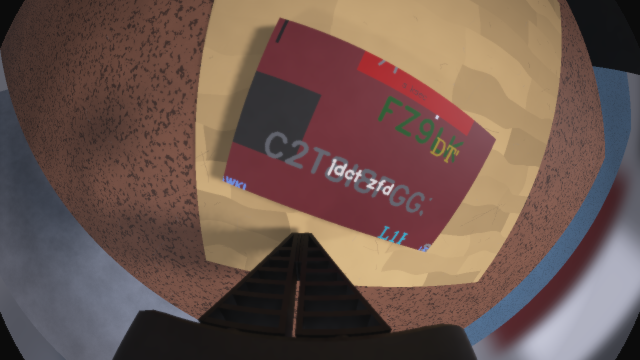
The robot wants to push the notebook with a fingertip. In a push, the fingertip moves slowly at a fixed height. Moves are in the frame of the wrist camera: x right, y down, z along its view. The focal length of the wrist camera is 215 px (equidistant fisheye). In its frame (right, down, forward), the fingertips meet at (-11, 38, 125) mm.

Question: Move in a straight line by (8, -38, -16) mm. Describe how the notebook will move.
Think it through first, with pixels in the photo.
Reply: The push goes from (302, 242) to (313, 178).
In the photo, it goes mostly up.
The center of mass is at (372, 152).
The push's line passes left of the center of mass.
Pushing up, left of the center of mass, turns it clockwise.
Answer: It slides, and turns clockwise by about 15° (seen from above).

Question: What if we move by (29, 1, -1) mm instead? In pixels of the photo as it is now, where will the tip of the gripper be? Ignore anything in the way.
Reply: (350, 244)

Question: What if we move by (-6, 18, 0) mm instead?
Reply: (293, 269)
